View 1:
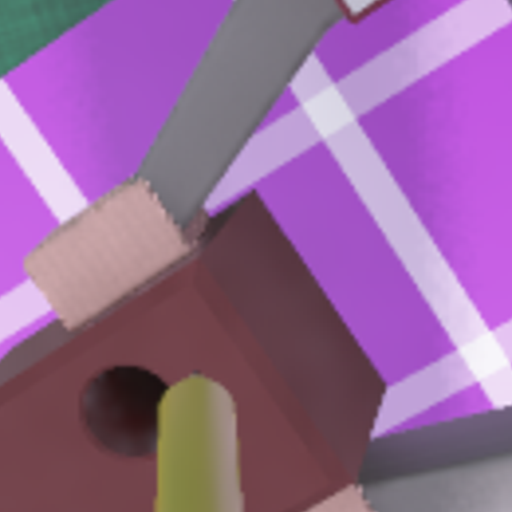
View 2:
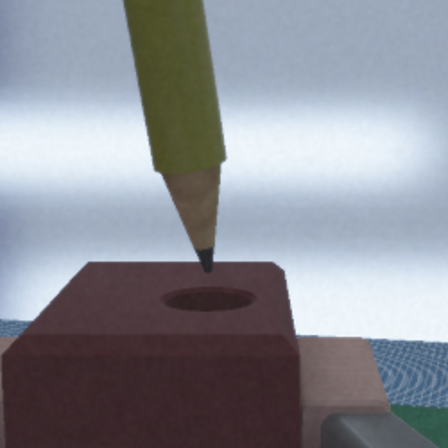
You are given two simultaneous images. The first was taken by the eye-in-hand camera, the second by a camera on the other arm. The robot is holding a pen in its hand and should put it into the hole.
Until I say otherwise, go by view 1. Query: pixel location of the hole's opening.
[129, 413]
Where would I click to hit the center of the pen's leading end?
[196, 374]
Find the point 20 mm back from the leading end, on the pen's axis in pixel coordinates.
[197, 437]
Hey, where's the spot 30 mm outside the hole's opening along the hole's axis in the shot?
[63, 505]
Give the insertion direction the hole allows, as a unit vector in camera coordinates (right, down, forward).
[0.10, -0.39, 0.92]
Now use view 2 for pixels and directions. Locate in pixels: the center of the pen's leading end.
[208, 271]
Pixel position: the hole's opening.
[208, 298]
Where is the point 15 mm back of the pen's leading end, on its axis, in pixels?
[187, 143]
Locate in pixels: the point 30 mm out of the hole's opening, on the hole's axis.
[206, 60]
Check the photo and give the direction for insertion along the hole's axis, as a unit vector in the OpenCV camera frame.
[0.00, 0.98, 0.18]
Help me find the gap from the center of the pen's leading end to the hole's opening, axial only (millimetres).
6.2
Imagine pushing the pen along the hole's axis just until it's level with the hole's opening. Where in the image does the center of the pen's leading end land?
[208, 324]
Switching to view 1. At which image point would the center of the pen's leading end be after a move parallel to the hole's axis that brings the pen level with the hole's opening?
[207, 358]
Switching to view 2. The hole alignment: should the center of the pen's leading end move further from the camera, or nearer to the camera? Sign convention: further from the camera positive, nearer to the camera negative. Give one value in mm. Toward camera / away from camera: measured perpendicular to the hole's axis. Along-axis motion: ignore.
11.9
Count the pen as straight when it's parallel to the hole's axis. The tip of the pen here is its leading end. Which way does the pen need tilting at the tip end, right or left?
Left
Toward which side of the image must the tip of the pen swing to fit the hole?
Left
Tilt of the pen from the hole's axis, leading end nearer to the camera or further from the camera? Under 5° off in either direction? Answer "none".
further
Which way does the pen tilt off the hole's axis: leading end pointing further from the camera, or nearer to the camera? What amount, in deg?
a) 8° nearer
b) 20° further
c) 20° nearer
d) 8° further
d
